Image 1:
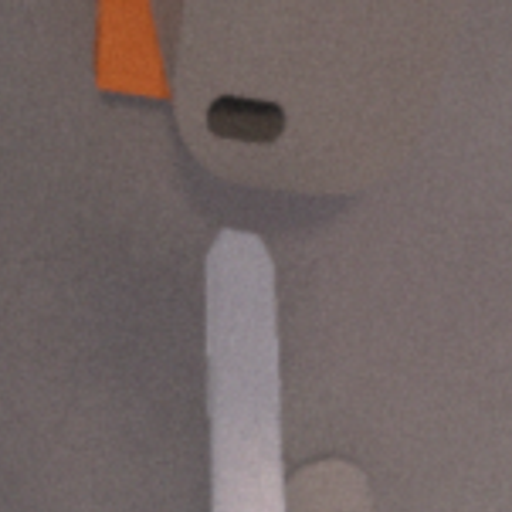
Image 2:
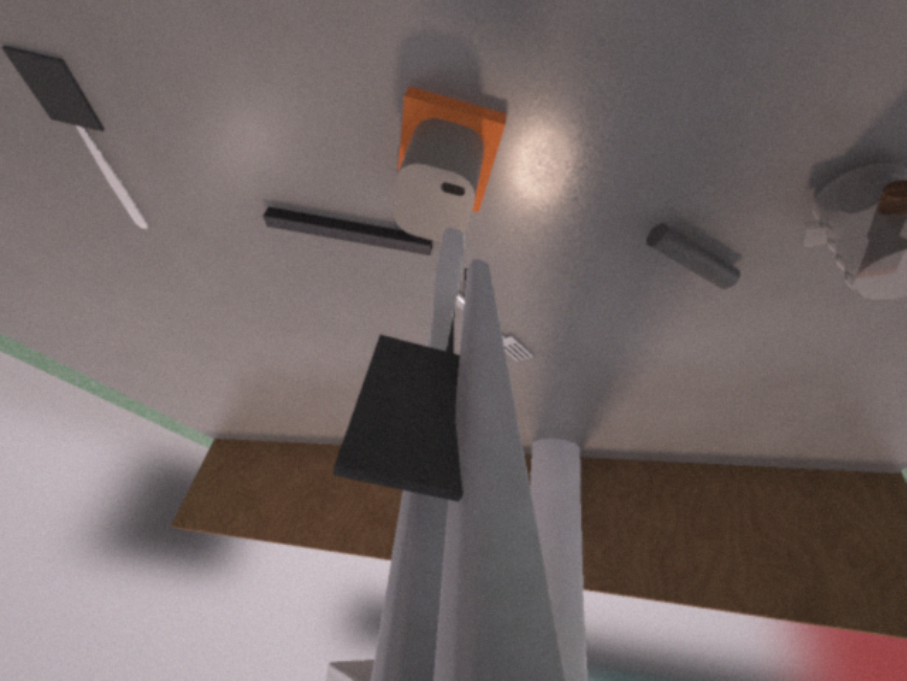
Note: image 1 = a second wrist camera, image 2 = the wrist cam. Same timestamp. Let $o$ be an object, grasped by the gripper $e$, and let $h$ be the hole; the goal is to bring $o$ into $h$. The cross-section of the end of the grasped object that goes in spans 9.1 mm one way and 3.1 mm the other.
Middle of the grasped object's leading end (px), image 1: (238, 236)
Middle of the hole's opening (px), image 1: (246, 120)
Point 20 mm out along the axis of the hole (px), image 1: (269, 197)
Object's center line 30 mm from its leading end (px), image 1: (246, 453)
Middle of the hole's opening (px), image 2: (452, 189)
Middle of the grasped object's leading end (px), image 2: (454, 230)
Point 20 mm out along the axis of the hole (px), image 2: (445, 218)
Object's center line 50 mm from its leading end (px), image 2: (446, 289)
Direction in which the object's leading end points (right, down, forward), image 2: [0.04, -0.57, 0.82]
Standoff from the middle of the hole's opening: 27 mm
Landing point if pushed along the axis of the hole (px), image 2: (464, 189)
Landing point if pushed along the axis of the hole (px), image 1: (210, 127)
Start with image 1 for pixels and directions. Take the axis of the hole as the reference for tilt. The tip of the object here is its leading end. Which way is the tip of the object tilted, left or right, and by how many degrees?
Right, 12 degrees
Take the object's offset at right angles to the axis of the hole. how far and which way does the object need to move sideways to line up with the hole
5 mm right
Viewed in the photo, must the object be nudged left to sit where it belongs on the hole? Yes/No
No
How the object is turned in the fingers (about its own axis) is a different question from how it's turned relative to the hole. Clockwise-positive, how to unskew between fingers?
+12°
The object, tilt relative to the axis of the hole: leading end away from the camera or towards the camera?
Towards
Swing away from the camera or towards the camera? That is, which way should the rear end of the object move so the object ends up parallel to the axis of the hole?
Towards
